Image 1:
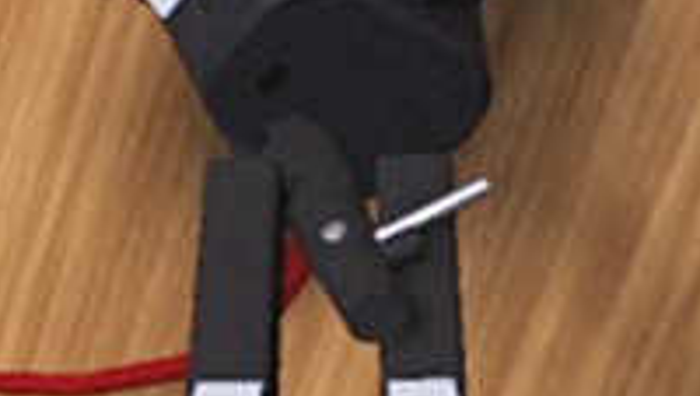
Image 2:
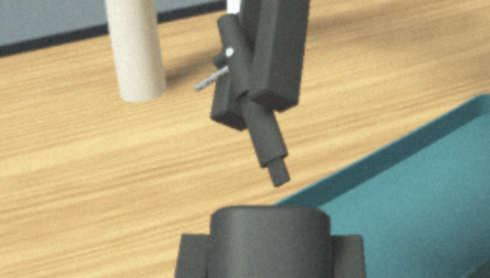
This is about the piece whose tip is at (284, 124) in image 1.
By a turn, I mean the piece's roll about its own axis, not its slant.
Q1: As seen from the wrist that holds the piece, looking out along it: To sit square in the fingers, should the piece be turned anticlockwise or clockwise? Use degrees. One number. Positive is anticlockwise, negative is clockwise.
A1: -22
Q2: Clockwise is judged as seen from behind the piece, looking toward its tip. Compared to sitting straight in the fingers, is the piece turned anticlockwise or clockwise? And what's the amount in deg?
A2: 22° anticlockwise
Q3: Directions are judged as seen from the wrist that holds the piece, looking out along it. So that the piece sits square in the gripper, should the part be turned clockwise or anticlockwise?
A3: Clockwise
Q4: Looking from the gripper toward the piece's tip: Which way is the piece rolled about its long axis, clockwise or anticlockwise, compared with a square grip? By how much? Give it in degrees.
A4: 22° anticlockwise
